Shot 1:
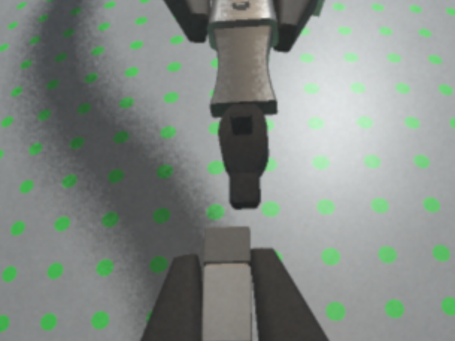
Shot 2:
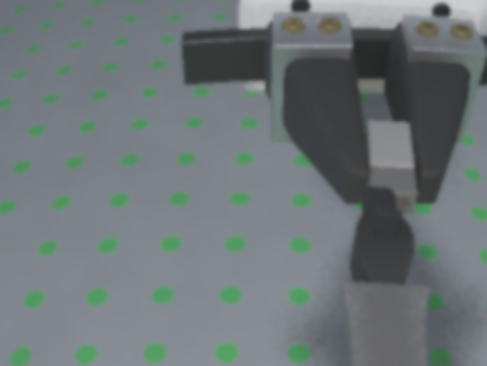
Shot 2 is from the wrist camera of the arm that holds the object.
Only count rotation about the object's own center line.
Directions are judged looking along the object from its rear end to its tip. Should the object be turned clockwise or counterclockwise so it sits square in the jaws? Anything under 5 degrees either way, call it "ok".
Counterclockwise
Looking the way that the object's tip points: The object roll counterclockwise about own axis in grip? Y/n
No
